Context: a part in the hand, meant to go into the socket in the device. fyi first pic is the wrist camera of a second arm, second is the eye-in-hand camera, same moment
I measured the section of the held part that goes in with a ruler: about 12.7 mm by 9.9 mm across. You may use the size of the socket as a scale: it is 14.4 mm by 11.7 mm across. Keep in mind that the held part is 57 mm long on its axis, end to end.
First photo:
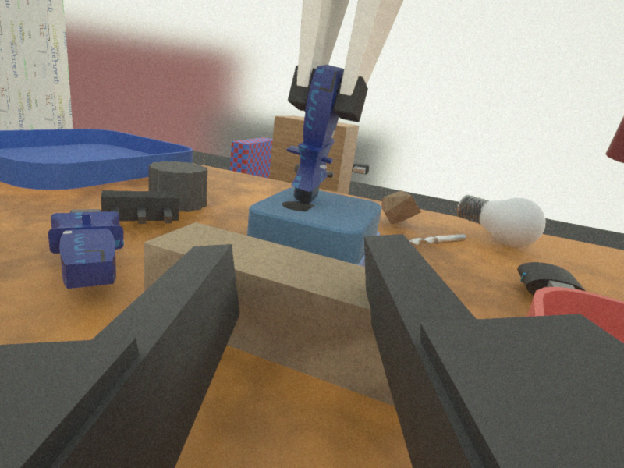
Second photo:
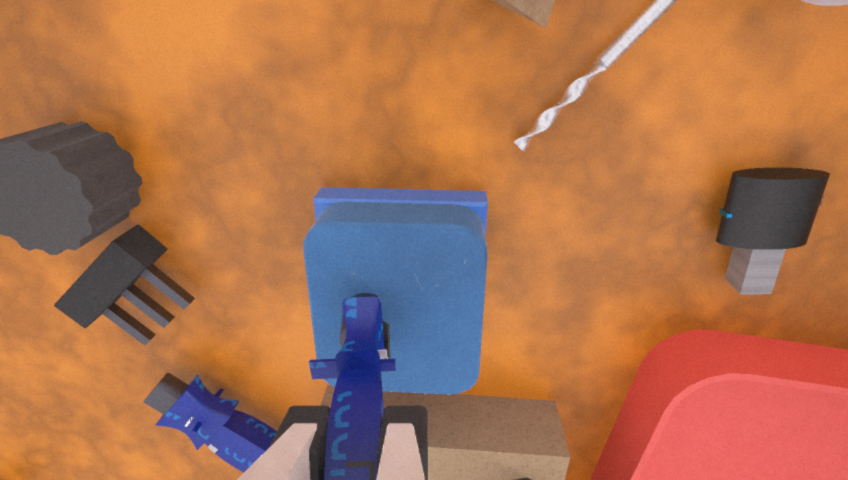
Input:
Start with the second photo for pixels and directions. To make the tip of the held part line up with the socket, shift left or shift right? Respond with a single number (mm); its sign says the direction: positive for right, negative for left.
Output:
4.1
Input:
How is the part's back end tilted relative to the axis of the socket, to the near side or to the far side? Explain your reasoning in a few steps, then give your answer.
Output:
Leading end at (365, 309)
30 mm back along its center line: (360, 399)
If it were straight, that would be at (343, 385)
The difference has a component of 11.4 px to the far side
At about 3.34 px/mm, that's 11.4 / 3.34 = 3.4 mm
Its back end leans asin(3.4 / 30) = 7° that way, so its leading end points to the near side
=> far side
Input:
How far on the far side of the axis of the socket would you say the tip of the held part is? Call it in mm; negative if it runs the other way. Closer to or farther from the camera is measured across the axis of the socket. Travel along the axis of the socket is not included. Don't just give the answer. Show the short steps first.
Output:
The second photo: leading end at (365, 309), socket at (372, 340)
The first photo: leading end at (306, 197), socket at (299, 206)
Let g be the gap along the axis, d the offset away from the second photo's camera, and s the offset to the right in the second photo
s ≈ -4.1 mm
In the second photo it looks -7.9 mm out along the axis: 0.63 g + 0.78 d + 0.02 s = -7.9
In the first photo it looks 4.2 mm out along the axis: 0.96 g - 0.22 d - 0.15 s = 4.2
Solving: g = 1.2 mm, d = -11.0 mm
=> -11.0
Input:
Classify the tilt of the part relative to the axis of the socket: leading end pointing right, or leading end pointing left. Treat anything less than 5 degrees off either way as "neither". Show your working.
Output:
Leading end at (365, 309)
30 mm back along its center line: (360, 399)
If it were straight, that would be at (343, 385)
The difference has a component of 19.9 px right
At about 4.46 px/mm, that's 19.9 / 4.46 = 4.5 mm
Its back end leans asin(4.5 / 30) = 9° that way, so its leading end points left
=> left
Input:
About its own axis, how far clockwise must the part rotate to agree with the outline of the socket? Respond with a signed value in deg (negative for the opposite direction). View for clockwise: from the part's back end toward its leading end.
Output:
0
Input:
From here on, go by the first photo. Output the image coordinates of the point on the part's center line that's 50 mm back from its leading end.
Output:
(328, 86)
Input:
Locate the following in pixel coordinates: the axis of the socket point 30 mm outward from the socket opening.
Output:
(307, 136)
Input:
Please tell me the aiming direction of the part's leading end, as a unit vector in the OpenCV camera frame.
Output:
[-0.18, 0.85, 0.49]
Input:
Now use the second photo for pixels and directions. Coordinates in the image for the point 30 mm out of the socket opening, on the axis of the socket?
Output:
(352, 420)
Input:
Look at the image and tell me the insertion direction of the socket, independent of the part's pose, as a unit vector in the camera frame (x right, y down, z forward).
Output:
[0.06, -0.43, 0.90]
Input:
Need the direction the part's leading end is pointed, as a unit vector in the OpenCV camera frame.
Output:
[-0.06, -0.56, 0.82]
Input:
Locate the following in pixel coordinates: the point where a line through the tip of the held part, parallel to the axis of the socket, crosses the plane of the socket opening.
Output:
(366, 306)
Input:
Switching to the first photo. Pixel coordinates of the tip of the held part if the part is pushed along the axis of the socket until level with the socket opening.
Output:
(306, 200)
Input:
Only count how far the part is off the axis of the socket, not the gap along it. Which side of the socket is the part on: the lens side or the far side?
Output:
the far side
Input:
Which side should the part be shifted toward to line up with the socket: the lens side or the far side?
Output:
the lens side
